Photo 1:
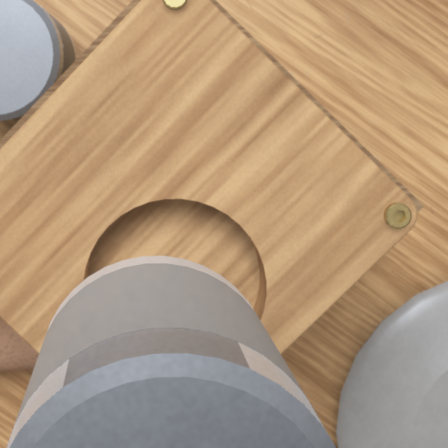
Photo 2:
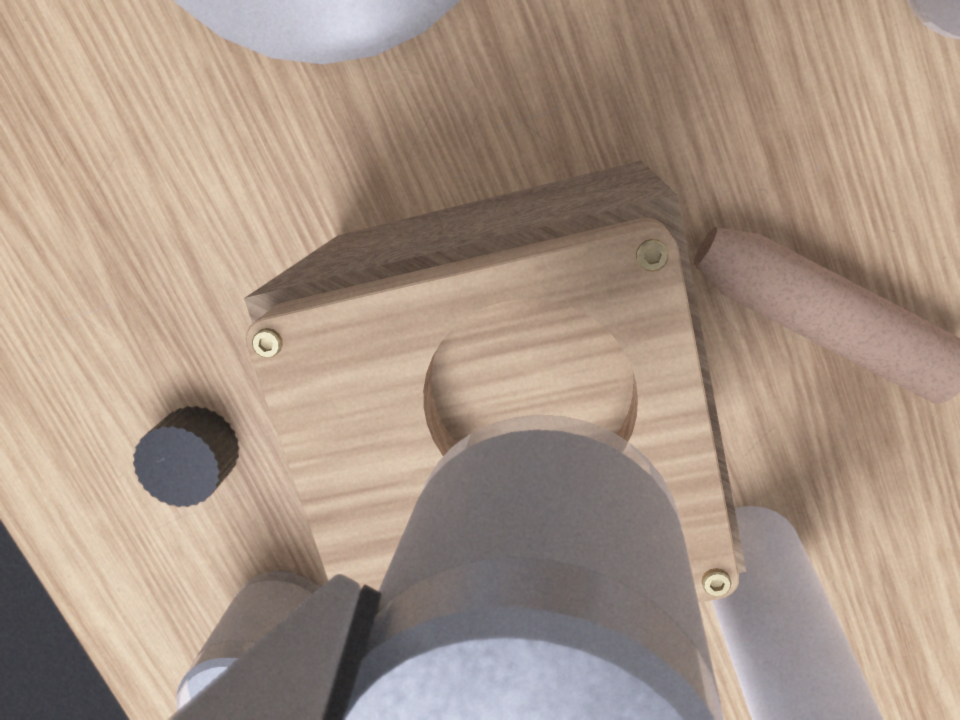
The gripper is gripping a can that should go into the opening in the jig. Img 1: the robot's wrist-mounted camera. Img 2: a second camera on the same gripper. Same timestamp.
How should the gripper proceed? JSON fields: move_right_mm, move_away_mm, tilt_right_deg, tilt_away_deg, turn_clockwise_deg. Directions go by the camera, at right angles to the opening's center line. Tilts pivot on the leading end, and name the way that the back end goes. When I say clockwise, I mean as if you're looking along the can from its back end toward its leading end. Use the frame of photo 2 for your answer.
{"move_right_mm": -4.8, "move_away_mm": -2.0, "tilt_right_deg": 2, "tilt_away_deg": 1, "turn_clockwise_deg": 0}
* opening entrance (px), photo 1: (174,289)
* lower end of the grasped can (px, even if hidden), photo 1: (154,364)
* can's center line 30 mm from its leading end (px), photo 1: (162,437)
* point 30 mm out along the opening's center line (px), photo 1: (178,324)
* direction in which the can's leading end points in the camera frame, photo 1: [0.00, -0.10, 1.00]
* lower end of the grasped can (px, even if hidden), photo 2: (546,533)
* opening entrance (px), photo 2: (529,403)
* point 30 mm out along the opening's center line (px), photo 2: (523,460)
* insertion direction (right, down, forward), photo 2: [0.09, -0.31, 0.95]
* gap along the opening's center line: 53 mm
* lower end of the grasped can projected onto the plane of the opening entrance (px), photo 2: (550,412)
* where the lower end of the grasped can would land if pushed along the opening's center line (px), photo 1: (154,291)
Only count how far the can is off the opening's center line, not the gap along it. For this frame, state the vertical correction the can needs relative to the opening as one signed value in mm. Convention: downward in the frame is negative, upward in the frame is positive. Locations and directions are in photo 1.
+1 mm
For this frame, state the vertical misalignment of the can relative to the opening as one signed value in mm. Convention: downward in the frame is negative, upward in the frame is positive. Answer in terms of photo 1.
-1 mm
